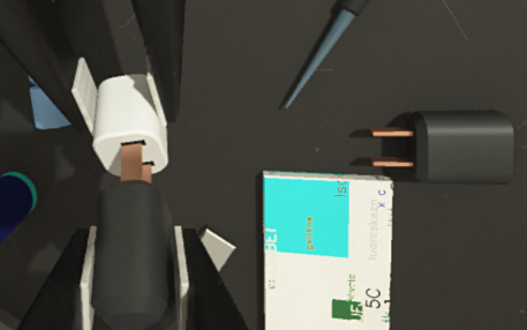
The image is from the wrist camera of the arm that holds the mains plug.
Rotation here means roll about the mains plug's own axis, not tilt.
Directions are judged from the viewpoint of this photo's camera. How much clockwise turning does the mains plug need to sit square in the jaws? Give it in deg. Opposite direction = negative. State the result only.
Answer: 14
